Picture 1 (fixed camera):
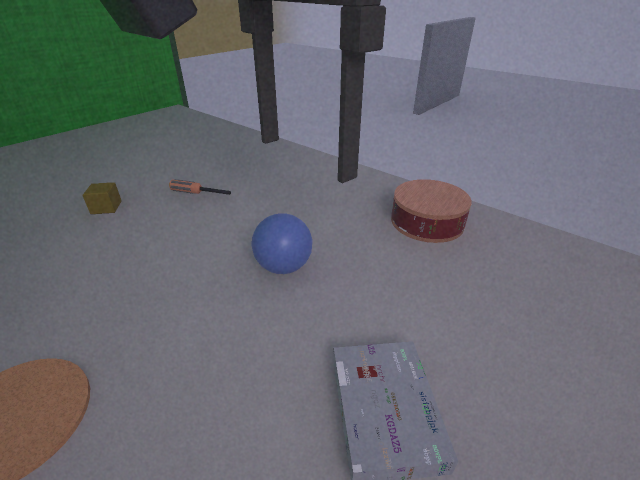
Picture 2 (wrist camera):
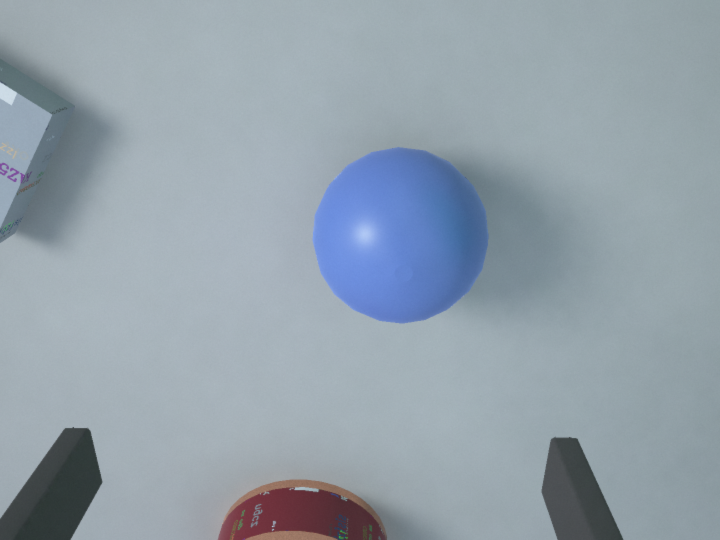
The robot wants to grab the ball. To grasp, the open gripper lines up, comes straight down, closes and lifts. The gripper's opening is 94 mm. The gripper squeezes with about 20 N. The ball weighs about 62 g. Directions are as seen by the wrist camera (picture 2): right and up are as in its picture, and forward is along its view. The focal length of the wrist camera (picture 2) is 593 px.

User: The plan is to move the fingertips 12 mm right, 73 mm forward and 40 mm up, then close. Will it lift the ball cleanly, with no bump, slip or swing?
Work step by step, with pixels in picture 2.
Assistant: Open fingertips: (232, 266) and (513, 270)
Their height above the table: 35 mm
Way in: clear.
The fingers overlap it by 23 mm from their tips.
Width at the pads: 55 mm
Once gripped, the pads press on it about 15° from head-on.
Weight: about 62 g
Center of mass: (399, 236), 9 mm horizontally from the middle of where it's gripped
The pads can hold that.
Answer: Yes

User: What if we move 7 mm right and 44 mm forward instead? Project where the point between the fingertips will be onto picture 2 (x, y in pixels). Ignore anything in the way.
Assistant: (353, 407)

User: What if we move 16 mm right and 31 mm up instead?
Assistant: (397, 312)

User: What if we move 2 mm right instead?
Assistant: (330, 456)

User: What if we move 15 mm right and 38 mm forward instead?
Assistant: (383, 413)

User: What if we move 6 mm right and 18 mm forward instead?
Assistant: (351, 433)

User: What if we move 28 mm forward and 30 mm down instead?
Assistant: (327, 537)
